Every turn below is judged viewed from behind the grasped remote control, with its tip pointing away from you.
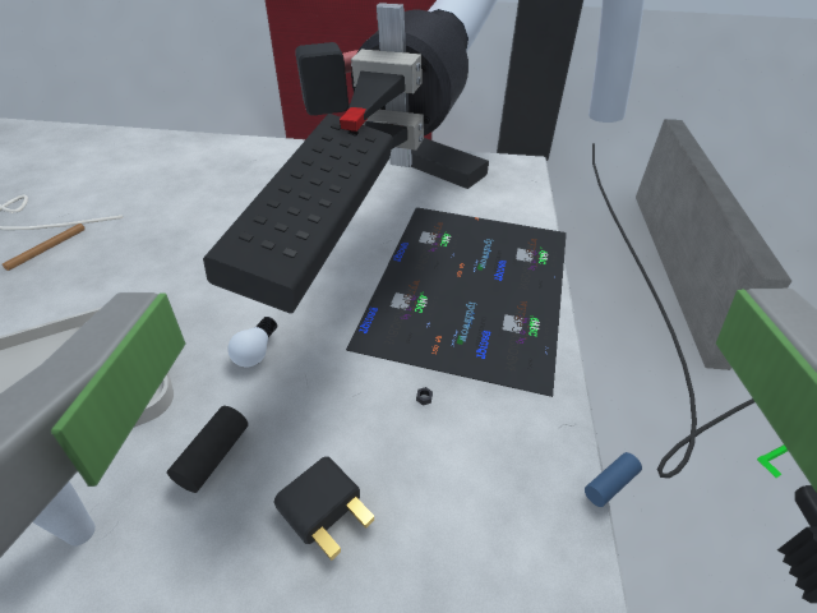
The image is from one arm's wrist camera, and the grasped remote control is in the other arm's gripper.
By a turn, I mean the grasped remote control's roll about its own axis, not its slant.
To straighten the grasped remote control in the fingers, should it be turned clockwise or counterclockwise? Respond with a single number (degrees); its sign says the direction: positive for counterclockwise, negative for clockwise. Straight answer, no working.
-14.0
